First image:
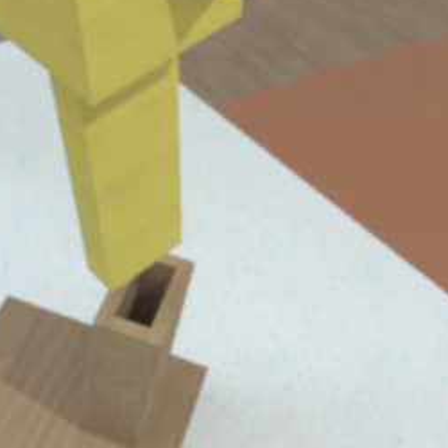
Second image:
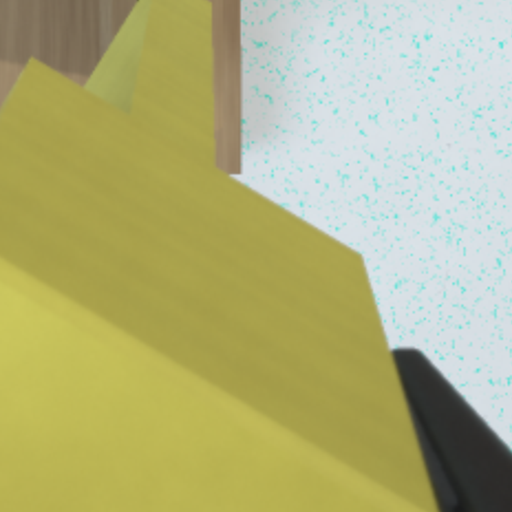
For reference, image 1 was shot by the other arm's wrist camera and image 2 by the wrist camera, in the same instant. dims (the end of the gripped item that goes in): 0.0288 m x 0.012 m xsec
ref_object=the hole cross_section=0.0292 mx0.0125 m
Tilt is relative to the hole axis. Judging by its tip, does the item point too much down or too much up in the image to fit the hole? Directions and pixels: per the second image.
up
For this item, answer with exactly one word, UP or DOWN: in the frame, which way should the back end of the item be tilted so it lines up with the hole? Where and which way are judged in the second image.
UP
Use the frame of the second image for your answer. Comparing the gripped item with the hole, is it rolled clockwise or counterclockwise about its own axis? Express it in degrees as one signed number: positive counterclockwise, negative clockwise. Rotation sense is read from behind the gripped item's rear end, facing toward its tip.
-31.4
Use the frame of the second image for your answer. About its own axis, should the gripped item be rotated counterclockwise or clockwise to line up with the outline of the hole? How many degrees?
counterclockwise, 31.4°
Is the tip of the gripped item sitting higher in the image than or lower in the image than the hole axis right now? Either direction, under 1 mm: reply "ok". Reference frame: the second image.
ok
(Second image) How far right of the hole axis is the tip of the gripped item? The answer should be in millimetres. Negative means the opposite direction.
-6
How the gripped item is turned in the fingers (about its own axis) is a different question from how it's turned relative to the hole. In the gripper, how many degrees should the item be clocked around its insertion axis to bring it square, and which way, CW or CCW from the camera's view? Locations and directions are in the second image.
30.7° CCW
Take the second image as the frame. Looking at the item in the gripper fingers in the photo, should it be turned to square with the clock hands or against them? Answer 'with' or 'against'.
against
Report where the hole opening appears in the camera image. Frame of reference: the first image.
[146, 290]
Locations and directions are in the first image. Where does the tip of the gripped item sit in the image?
[135, 256]
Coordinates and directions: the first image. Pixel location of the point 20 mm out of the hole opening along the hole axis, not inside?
[155, 248]
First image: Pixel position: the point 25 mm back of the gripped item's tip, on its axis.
[129, 204]
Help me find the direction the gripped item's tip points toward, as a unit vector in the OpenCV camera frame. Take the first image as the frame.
[0.14, 0.60, 0.79]
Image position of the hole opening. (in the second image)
[167, 36]
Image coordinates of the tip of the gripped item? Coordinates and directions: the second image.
[145, 47]
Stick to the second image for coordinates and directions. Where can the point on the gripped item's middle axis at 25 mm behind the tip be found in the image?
[136, 93]
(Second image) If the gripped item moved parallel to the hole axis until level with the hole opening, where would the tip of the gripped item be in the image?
[139, 37]
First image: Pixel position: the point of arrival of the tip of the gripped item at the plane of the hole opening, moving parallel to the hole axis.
[129, 285]
